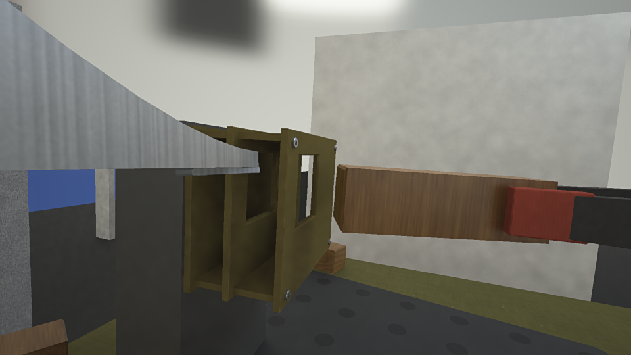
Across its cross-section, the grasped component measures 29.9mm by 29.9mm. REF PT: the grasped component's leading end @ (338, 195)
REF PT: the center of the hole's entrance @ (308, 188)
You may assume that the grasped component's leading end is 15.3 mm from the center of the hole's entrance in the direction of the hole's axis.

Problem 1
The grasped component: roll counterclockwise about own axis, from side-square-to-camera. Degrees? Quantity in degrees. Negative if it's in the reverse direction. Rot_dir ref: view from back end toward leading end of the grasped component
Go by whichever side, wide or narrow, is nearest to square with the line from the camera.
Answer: 8

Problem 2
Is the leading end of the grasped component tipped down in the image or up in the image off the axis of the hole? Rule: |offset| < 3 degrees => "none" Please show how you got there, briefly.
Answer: Leading end at (338, 195)
50 mm back along its center line: (434, 201)
If it were straight, that would be at (445, 205)
The difference has a component of 3.3 px up in the image
At about 2.06 px/mm, that's 3.3 / 2.06 = 1.6 mm
Its back end leans asin(1.6 / 50) = 2° that way, so its leading end points down in the image
=> none

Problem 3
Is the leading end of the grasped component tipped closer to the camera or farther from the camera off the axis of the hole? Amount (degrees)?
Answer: 19 degrees closer

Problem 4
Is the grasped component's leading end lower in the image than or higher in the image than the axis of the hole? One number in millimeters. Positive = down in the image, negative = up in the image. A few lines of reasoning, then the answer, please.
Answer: Leading end at (338, 195), hole at (308, 188)
Gap along the axis ≈ 15.3 mm
Pushed straight in, it lands at (309, 192)
Its miss has a component of 3.3 px down in the image
Scale that way ≈ 1.95 px/mm
Offset = 3.3 / 1.95 = 1.7 mm
=> 1.7
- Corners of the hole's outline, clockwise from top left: (299, 155), (319, 155), (315, 215), (295, 229)
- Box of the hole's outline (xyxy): [295, 155, 319, 229]
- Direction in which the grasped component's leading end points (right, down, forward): [-1.00, -0.07, -0.06]
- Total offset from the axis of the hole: 2.4 mm
